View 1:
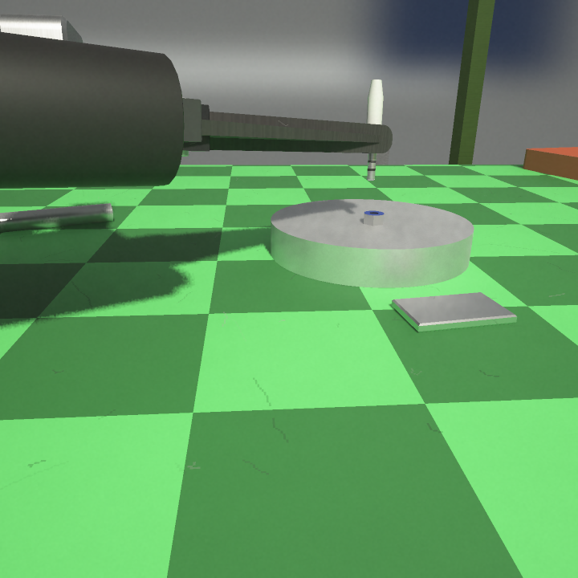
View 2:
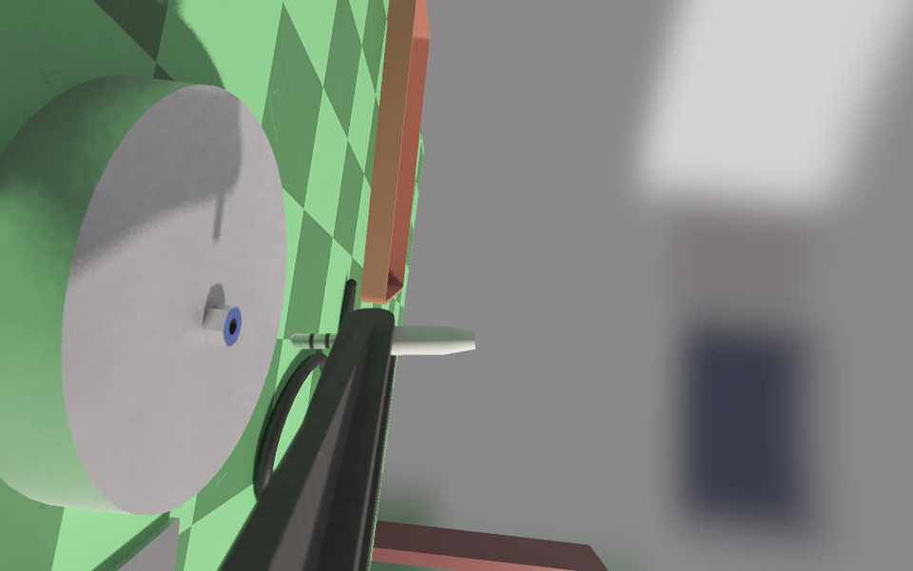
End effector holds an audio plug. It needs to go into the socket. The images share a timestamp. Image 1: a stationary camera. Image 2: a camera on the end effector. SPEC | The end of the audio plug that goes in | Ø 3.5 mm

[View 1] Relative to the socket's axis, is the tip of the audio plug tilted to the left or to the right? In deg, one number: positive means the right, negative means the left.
1
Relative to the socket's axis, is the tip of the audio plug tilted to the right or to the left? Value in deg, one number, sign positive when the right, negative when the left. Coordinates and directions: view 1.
1
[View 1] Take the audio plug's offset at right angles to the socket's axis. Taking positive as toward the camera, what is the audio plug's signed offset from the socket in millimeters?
+2 mm
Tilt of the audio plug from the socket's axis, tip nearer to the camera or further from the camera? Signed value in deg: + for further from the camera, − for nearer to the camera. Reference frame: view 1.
-7
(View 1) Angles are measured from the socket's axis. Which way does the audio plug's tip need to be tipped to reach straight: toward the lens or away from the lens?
Away from the lens, by 7°.
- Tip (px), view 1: (370, 180)
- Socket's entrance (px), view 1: (374, 213)
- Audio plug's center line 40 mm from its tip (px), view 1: (376, 84)
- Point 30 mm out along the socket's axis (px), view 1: (379, 145)
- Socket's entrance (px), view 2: (232, 326)
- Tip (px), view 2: (292, 341)
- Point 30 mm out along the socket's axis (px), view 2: (360, 341)
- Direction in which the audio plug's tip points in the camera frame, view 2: [-1.00, 0.01, -0.04]
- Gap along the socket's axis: 15 mm
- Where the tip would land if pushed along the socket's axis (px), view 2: (226, 333)
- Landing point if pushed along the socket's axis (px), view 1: (368, 214)
